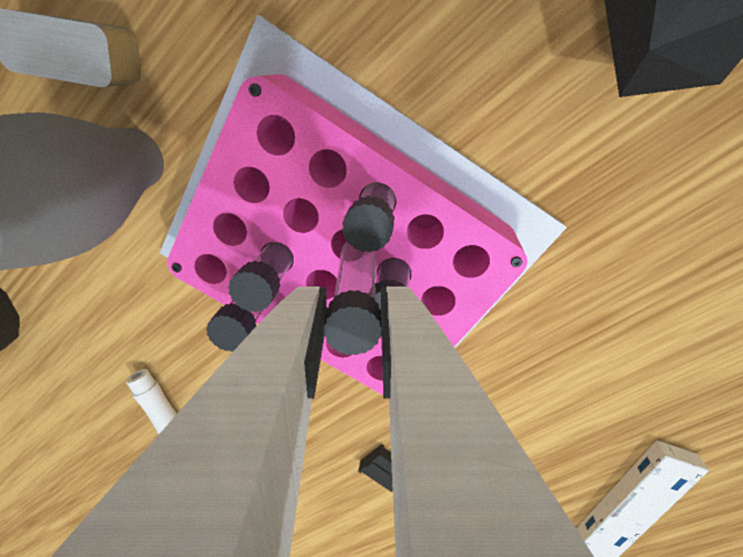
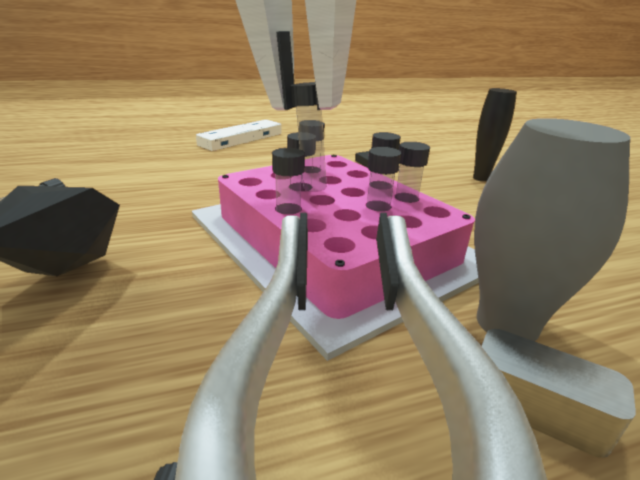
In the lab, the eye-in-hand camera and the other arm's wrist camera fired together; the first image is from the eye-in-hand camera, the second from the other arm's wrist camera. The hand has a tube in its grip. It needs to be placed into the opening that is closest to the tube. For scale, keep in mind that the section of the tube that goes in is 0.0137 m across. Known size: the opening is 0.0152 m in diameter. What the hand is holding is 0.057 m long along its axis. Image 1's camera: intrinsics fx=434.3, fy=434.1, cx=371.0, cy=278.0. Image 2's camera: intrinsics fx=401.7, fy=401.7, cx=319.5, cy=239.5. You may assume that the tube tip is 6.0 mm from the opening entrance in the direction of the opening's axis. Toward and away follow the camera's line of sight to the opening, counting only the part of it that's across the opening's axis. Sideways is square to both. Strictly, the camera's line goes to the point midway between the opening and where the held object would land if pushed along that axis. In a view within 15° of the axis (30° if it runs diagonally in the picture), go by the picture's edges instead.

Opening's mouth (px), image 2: [322, 199]
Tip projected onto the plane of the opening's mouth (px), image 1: [360, 247]
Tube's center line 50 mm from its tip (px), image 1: [353, 318]
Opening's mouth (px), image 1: [348, 245]
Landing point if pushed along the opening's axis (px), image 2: [314, 198]

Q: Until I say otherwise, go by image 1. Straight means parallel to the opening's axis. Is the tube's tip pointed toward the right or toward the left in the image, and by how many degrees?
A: Toward the left, 7°
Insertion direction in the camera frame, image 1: [0.12, -0.45, 0.89]
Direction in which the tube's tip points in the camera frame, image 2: [0.07, 0.89, 0.45]
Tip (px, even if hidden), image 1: [358, 252]
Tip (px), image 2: [315, 188]
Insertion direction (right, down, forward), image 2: [-0.04, 0.87, 0.49]

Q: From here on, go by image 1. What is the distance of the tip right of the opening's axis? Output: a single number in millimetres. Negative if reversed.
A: 4.9
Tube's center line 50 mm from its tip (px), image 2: [308, 98]

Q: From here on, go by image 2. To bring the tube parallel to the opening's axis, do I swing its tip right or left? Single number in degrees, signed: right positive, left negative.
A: -6
